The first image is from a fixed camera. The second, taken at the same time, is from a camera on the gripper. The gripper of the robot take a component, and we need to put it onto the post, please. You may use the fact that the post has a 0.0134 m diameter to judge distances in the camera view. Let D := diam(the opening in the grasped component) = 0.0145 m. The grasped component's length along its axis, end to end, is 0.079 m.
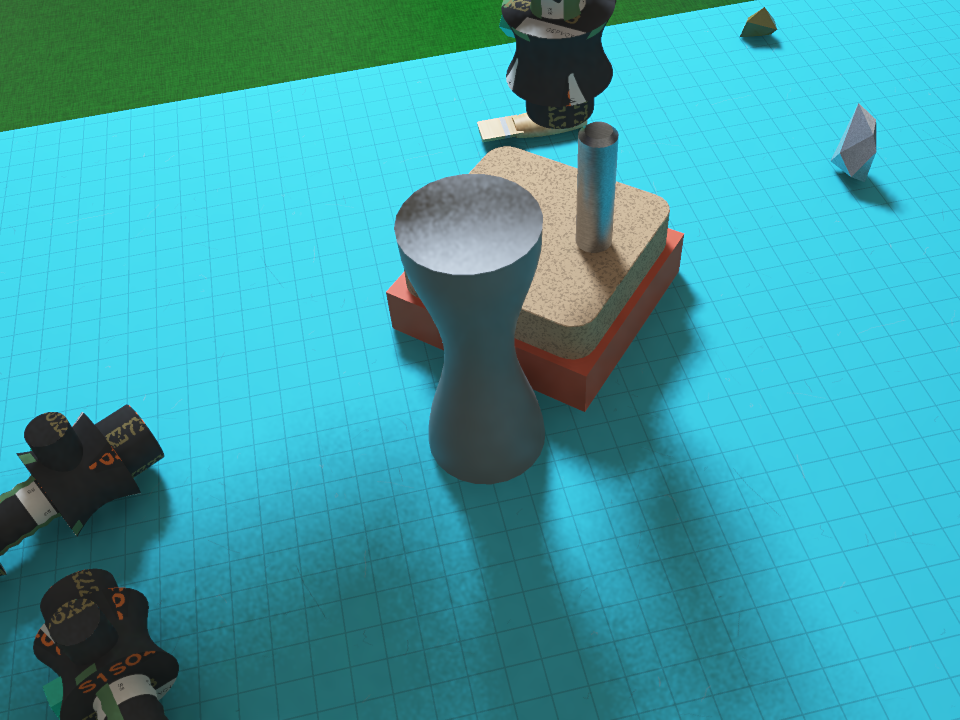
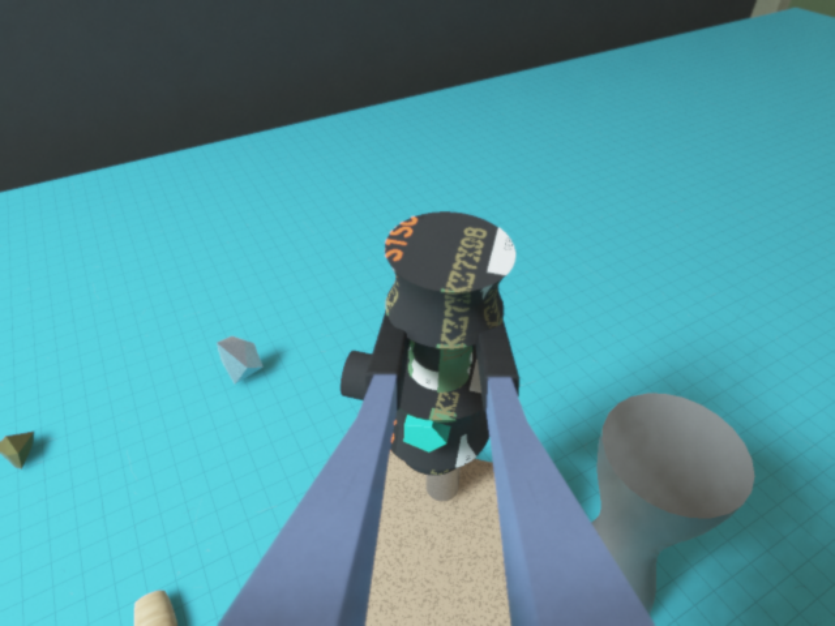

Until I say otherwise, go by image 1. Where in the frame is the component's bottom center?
(560, 107)
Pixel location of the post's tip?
(598, 130)
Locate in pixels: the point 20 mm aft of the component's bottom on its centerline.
(558, 56)
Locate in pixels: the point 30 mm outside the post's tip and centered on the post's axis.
(602, 50)
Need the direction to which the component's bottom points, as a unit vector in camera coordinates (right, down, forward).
[0.08, 0.62, 0.78]
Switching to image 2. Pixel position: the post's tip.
(445, 413)
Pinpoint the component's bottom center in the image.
(432, 443)
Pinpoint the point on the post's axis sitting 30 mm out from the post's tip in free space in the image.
(448, 355)
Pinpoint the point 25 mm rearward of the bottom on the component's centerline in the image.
(436, 396)
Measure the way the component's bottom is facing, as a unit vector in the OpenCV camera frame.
[-0.03, 0.71, 0.70]
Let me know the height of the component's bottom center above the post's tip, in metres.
0.003
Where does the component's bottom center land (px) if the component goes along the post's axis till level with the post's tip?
(432, 449)
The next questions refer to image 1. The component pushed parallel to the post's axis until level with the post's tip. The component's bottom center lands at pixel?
(559, 115)
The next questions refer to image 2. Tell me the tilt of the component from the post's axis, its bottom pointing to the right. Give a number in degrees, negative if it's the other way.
-2
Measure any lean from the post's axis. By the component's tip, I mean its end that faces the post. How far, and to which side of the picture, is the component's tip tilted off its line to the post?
2° to the left
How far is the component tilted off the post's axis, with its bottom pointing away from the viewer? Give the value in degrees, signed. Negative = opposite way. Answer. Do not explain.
1
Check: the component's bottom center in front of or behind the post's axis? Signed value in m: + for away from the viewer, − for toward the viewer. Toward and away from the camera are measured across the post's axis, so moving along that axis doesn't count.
-0.015
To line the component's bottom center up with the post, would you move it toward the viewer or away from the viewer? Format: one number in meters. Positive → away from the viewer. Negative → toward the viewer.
0.015
